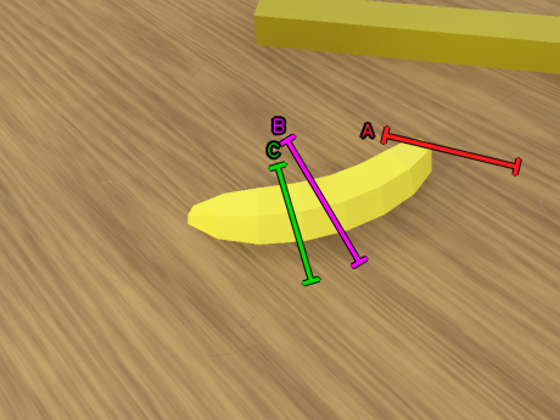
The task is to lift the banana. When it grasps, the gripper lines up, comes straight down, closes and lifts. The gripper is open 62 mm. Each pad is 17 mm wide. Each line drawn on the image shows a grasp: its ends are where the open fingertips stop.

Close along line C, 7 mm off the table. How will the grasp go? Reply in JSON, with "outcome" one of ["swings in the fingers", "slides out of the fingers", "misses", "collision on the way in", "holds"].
{"outcome": "holds"}
